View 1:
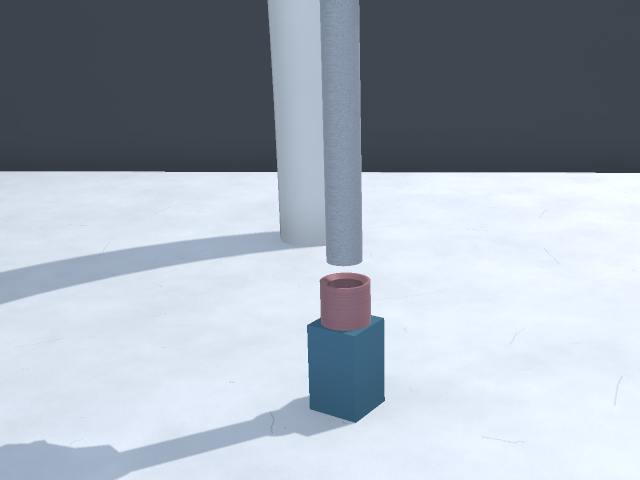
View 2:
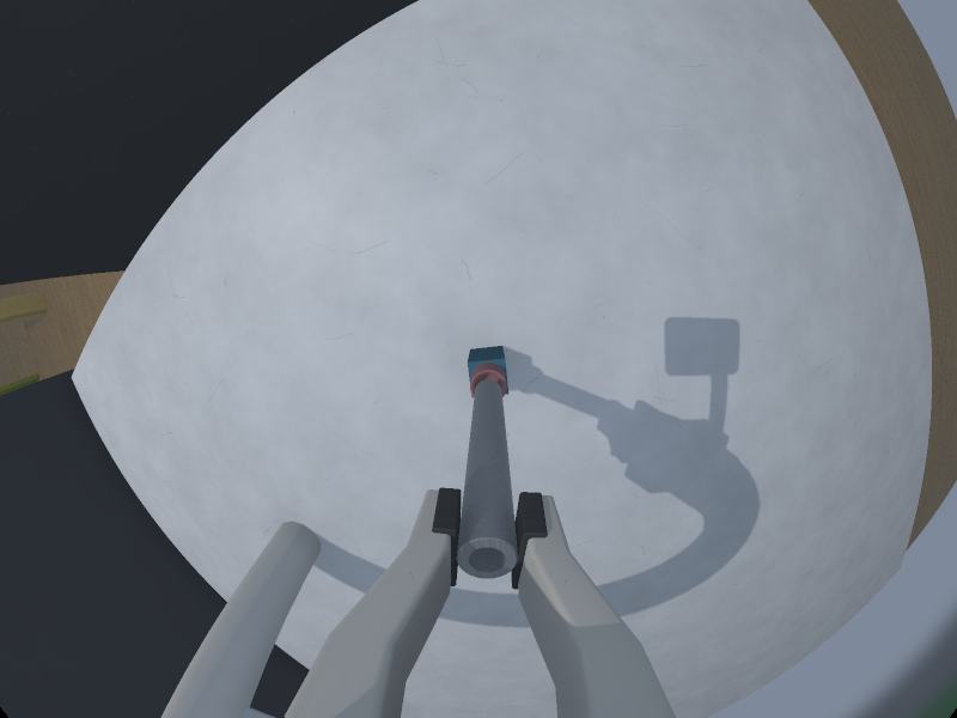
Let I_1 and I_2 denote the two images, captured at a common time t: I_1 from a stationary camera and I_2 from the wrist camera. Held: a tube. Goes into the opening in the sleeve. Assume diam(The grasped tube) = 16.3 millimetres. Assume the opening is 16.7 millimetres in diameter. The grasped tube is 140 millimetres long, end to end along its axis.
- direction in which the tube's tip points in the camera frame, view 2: [0.02, -0.20, 0.98]
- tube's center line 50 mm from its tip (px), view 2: [488, 426]
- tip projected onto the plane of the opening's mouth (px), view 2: [488, 387]
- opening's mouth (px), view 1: [345, 280]
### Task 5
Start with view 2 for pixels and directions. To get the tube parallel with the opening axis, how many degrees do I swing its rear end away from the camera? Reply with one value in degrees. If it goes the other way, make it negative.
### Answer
0
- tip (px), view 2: [488, 392]
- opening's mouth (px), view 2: [488, 387]
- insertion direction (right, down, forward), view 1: [0.03, 0.96, 0.28]
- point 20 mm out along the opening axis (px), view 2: [488, 398]
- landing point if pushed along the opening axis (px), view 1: [344, 280]
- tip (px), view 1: [344, 260]
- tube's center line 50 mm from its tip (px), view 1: [342, 150]
